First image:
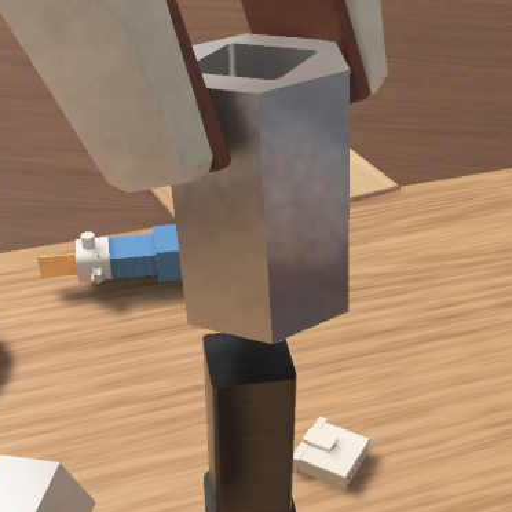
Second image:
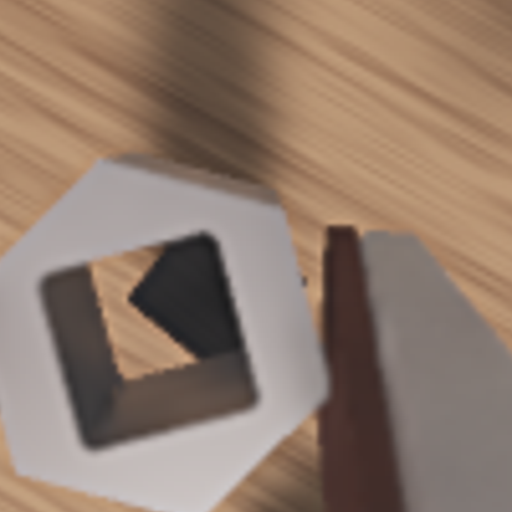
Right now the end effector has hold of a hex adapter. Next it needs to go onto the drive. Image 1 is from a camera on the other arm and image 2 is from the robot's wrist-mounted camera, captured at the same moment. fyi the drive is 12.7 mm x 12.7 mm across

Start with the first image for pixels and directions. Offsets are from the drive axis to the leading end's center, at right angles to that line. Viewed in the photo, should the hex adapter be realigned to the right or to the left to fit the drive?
Left

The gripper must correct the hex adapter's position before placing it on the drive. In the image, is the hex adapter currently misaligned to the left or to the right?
To the right

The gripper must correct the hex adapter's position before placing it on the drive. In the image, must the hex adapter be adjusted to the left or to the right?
To the left

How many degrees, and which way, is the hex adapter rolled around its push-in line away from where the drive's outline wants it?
36° clockwise.

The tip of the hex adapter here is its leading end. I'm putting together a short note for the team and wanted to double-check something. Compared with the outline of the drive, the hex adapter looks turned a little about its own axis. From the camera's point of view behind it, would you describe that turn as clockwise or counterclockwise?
Clockwise

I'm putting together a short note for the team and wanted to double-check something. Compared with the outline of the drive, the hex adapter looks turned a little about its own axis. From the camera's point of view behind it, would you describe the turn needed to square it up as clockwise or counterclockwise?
Counterclockwise

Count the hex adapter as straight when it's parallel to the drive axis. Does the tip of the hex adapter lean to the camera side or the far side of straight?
It leans to the camera side, by 5°.

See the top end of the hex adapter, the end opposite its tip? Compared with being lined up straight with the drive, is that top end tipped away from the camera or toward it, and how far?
Away from the camera, 5 degrees.

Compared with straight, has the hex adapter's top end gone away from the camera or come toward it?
Away

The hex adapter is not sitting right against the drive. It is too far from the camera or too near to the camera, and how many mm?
Too far from the camera, by 3.2 mm.

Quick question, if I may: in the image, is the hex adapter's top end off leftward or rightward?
It is off 3° leftward.

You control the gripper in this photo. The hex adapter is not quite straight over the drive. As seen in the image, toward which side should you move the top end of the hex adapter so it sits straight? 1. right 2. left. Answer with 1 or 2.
1
